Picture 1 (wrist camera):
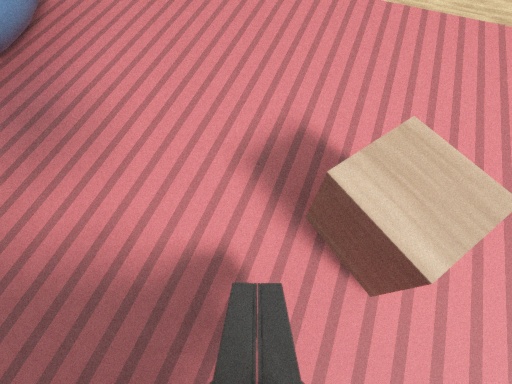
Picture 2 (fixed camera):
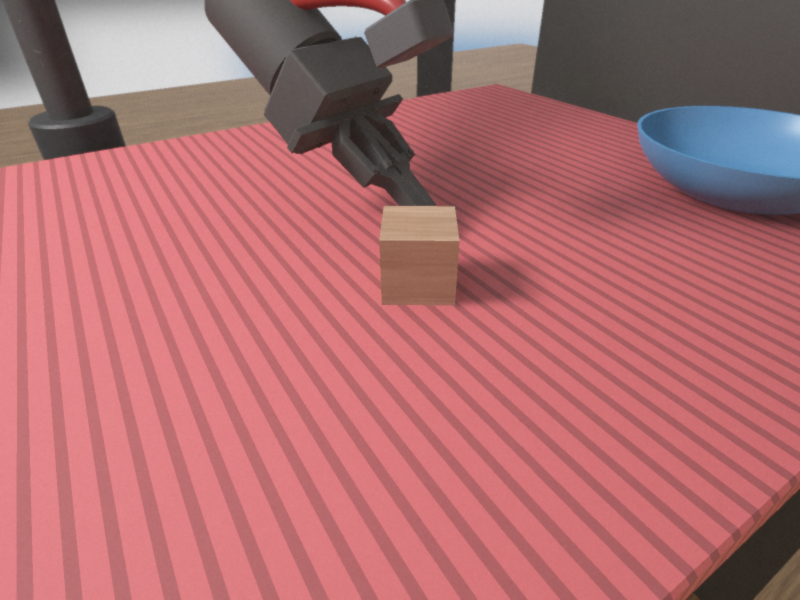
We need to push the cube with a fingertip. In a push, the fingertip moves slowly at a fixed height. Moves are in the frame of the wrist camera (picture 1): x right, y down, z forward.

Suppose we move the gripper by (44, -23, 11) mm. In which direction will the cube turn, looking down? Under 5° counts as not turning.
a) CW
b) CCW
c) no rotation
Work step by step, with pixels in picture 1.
The push goes from (257, 295) to (363, 228).
In picture 1, it goes mostly right.
The center of mass is at (391, 211).
The push's line passes through the center of mass.
Pushing right, through the center of mass, slides it with almost no turn.
Answer: c
